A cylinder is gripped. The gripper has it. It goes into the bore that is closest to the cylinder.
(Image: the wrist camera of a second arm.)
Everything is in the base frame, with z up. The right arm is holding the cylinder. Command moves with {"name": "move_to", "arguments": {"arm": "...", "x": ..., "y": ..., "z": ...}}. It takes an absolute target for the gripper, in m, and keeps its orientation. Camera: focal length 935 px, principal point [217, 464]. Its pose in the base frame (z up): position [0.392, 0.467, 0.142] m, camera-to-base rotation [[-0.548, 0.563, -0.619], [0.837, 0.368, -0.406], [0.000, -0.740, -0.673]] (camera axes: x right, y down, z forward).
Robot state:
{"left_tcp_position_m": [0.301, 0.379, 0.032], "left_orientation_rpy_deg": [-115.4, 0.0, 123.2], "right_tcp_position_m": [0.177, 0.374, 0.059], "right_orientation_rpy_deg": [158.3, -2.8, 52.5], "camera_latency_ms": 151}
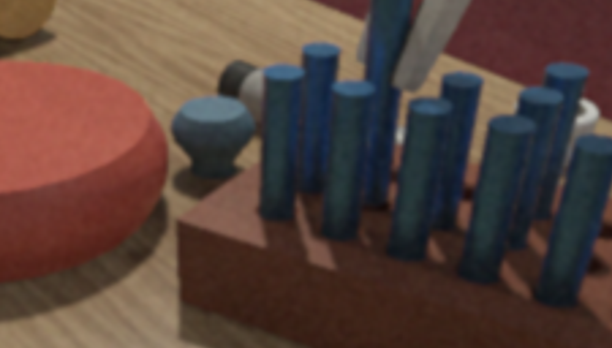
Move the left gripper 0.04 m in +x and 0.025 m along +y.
{"name": "move_to", "arguments": {"arm": "left", "x": 0.341, "y": 0.404, "z": 0.032}}
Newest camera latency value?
151 ms
